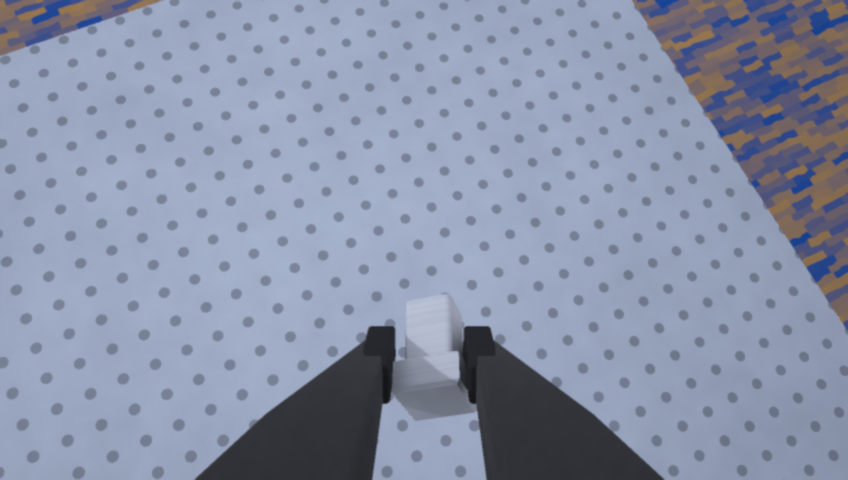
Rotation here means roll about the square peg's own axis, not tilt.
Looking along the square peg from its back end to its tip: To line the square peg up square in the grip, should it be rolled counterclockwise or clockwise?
Clockwise
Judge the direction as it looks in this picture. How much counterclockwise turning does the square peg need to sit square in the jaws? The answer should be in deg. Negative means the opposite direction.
-18
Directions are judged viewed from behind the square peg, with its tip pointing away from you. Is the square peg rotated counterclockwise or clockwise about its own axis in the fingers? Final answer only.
Counterclockwise
